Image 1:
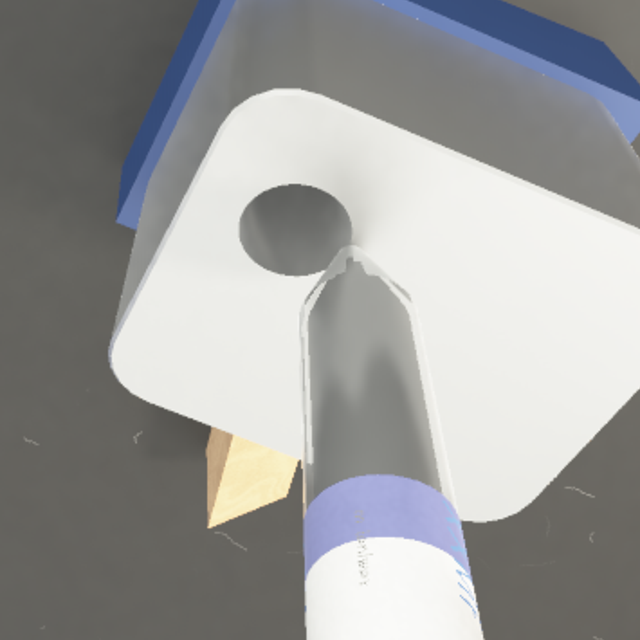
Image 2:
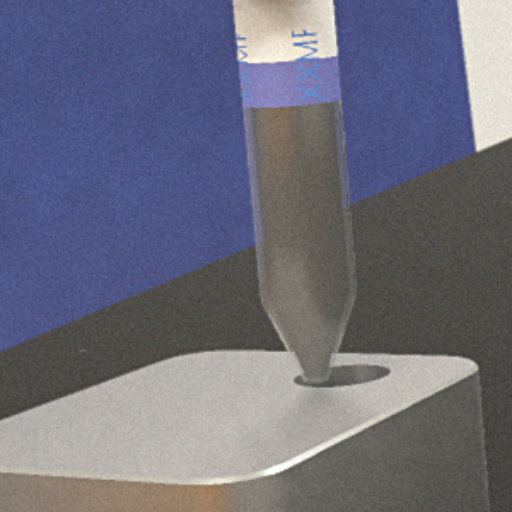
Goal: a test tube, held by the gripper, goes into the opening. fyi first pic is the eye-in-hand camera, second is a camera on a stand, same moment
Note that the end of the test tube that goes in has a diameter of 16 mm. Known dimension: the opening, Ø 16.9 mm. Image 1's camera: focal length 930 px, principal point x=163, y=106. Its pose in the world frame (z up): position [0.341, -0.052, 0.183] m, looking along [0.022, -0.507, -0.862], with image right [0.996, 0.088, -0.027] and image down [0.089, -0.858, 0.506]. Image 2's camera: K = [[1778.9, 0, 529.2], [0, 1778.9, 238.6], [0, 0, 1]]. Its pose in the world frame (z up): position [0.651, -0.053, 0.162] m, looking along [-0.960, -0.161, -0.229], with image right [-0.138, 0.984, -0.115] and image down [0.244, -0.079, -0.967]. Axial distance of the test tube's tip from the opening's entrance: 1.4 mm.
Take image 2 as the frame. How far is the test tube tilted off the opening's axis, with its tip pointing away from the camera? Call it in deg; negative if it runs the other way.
0
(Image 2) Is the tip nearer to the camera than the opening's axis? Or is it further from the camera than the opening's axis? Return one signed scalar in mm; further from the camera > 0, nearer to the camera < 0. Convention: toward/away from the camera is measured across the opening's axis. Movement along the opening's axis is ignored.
-7.8
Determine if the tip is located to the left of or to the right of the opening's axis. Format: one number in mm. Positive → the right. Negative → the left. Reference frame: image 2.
-4.4
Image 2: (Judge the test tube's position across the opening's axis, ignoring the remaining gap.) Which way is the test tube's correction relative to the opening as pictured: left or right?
Right
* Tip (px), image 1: x=351, y=256
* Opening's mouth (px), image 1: x=294, y=231
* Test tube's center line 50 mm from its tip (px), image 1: x=384, y=555
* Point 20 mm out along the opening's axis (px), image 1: x=296, y=321
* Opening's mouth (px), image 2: x=342, y=375
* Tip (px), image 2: x=316, y=380
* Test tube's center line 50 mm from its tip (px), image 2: x=290, y=83
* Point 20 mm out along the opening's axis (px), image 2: x=331, y=262
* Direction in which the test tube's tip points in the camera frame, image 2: [0.07, 0.99, 0.15]
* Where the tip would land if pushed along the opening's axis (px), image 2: x=317, y=388
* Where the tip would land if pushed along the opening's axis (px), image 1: x=350, y=250
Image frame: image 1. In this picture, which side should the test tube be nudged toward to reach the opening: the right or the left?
It should be nudged toward the left.
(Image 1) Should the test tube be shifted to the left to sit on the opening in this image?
Yes
